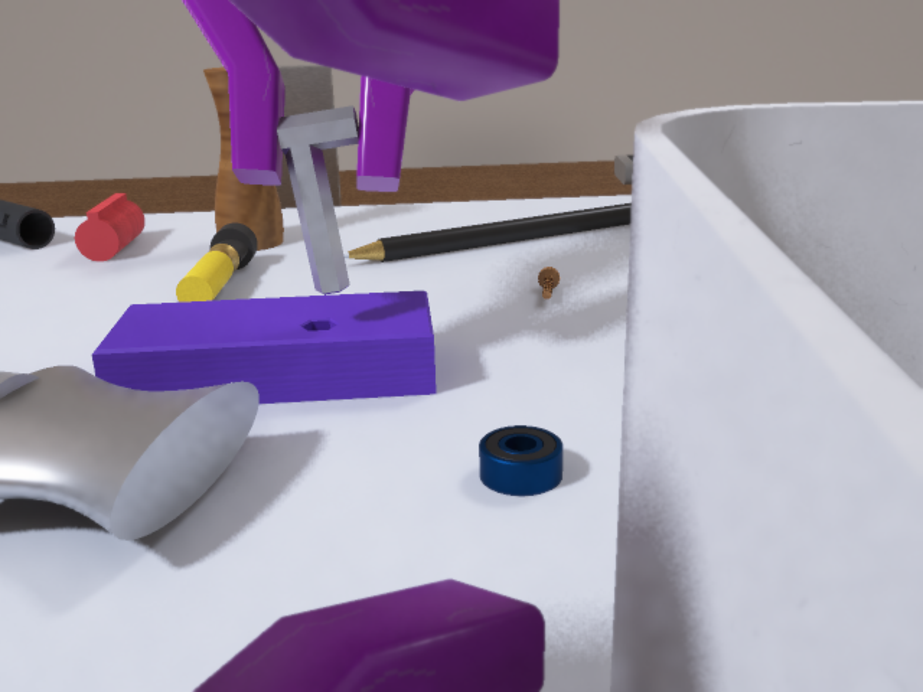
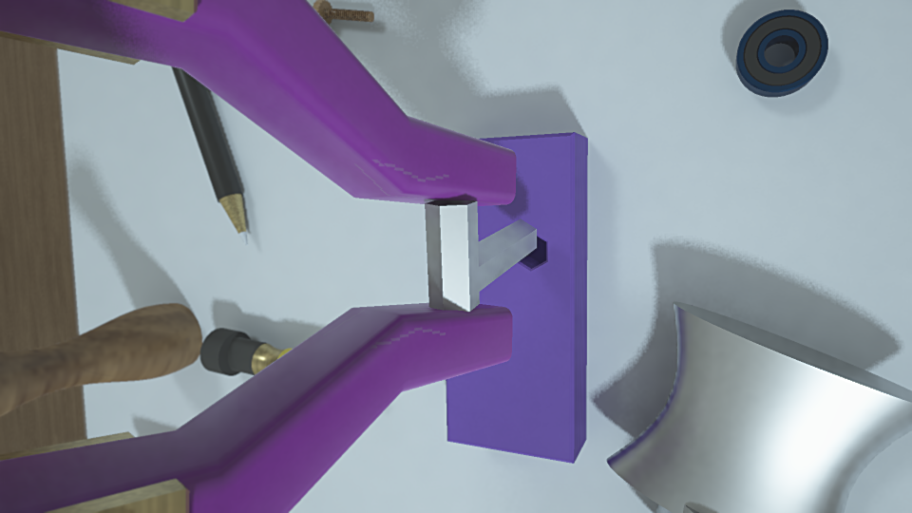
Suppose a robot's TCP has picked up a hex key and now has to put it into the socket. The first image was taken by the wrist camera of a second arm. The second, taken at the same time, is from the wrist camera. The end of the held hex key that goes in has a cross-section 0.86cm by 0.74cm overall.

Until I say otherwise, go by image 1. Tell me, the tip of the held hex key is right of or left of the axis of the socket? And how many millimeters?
right, 3.9 mm
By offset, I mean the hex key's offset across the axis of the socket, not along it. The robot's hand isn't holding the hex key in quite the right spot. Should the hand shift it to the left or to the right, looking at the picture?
It should shift it to the left.
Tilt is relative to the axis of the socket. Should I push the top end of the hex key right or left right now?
Right
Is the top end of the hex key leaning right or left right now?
Left
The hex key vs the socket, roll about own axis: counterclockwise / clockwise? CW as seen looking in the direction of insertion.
clockwise
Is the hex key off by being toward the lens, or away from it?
Toward the lens, 0.9 mm.
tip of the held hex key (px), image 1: (333, 289)
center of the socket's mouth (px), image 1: (319, 324)
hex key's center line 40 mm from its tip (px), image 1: (297, 123)
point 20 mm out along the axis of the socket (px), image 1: (312, 245)
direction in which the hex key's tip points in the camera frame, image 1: [0.15, 0.92, 0.37]
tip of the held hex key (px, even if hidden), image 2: (521, 237)
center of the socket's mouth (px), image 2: (530, 250)
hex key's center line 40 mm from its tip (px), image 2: (448, 284)
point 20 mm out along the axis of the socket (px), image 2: (502, 259)
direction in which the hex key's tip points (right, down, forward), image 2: [0.40, -0.22, 0.89]
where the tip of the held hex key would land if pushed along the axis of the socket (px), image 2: (532, 234)
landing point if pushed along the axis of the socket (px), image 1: (335, 324)
